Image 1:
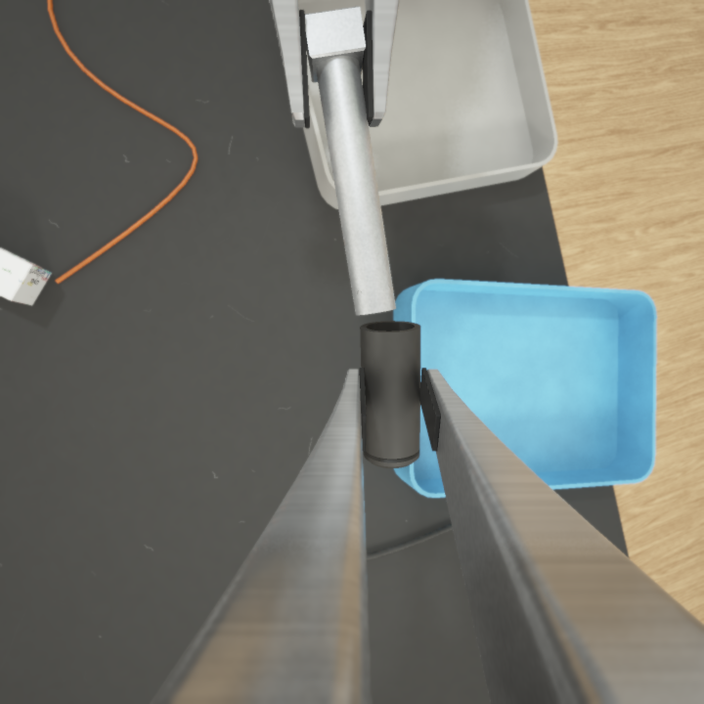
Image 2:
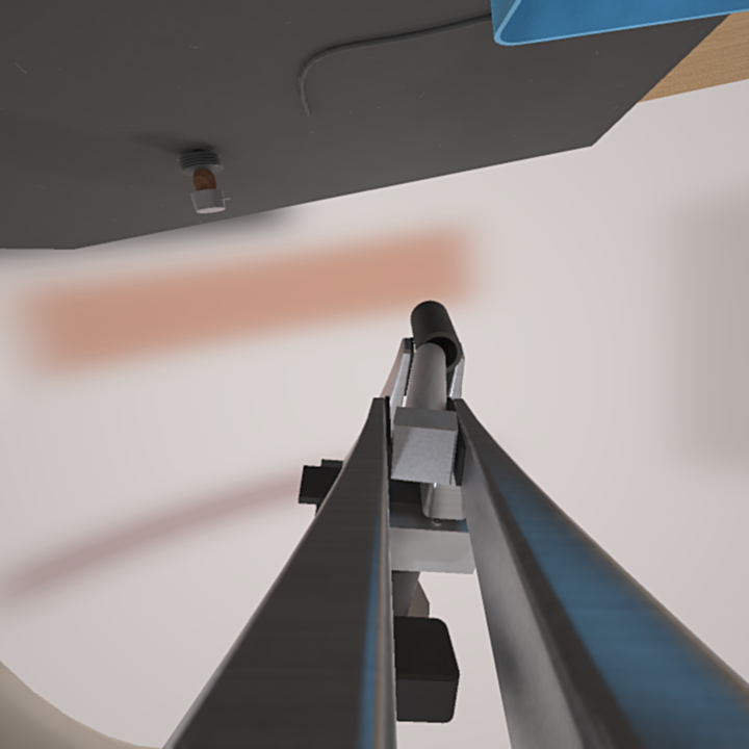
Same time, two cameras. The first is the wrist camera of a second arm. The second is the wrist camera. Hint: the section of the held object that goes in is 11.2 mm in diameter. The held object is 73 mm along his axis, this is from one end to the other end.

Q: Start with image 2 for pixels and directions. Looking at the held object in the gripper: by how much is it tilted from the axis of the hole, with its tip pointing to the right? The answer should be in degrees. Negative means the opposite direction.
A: 5

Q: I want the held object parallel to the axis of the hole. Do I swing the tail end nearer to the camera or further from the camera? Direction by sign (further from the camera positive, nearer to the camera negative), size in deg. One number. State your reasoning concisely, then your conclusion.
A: Tip at (429, 358)
50 mm back along its center line: (425, 412)
If it were straight, that would be at (447, 434)
The difference has a component of 24.4 px nearer to the camera
At about 3.24 px/mm, that's 24.4 / 3.24 = 7.5 mm
Its tail end leans asin(7.5 / 50) = 9° that way, so its tip points further from the camera
Answer: 9

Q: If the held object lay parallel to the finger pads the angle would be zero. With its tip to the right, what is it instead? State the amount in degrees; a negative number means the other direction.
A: 7
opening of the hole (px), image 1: (390, 326)
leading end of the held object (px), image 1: (375, 311)
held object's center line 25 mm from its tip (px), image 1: (361, 219)
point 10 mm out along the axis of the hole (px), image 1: (390, 290)
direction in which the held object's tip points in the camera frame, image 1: [0.16, 0.98, 0.13]
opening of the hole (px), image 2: (439, 353)
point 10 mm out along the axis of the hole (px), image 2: (442, 364)
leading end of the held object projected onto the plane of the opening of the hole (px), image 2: (428, 353)
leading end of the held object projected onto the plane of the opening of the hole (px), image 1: (376, 327)

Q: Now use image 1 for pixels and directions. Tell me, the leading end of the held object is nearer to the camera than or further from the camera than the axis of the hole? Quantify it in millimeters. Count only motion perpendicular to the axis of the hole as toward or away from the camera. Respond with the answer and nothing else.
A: nearer, 0.9 mm

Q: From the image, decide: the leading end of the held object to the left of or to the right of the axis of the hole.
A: left

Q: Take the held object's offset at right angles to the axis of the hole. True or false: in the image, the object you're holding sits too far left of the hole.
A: True
